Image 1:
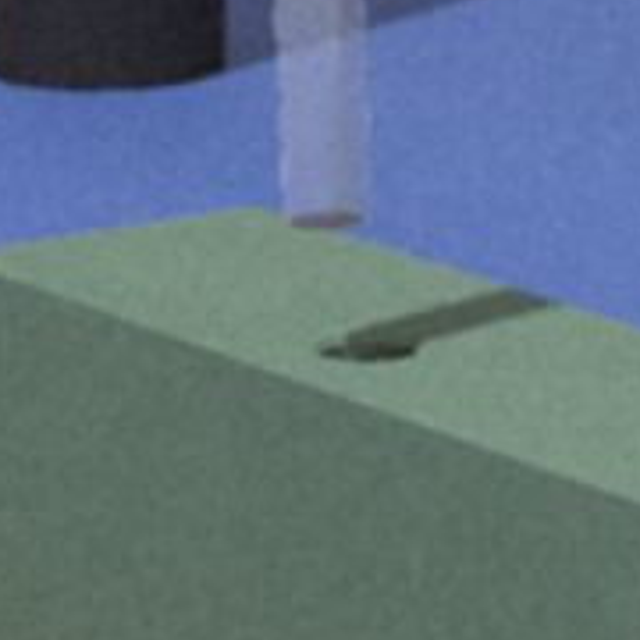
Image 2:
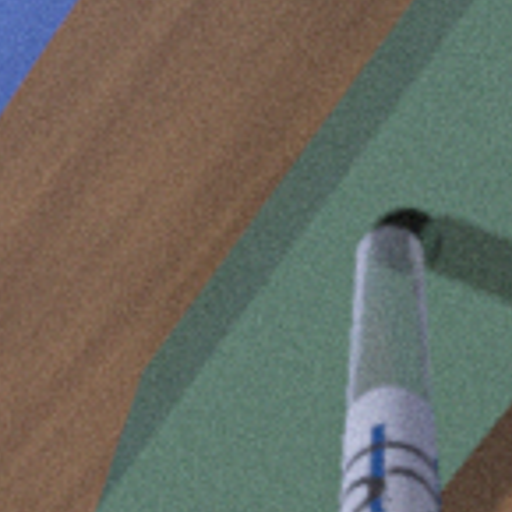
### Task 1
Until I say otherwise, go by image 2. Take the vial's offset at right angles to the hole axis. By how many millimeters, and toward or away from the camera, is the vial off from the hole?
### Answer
3 mm toward the camera.
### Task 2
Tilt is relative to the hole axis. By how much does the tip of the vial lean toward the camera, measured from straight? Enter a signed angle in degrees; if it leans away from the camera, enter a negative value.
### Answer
-2°
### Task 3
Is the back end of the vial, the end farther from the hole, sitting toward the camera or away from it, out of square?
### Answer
Toward the camera
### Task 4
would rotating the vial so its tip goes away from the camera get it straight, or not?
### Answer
no
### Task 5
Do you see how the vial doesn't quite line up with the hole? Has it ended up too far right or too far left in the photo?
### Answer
It's ended up too far left.
